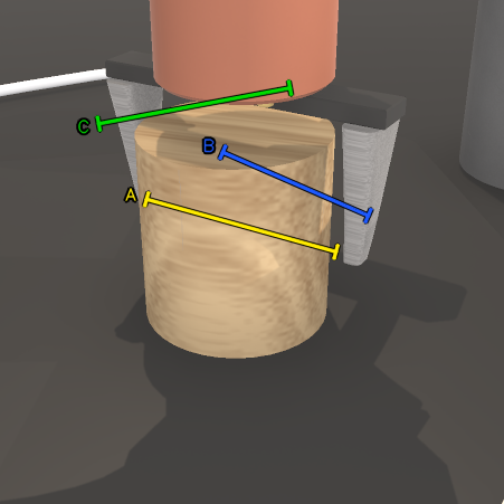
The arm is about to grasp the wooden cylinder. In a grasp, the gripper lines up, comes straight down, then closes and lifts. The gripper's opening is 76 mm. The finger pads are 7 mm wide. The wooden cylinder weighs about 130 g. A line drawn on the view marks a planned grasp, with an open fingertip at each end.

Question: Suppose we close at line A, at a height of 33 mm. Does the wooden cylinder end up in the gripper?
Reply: Yes
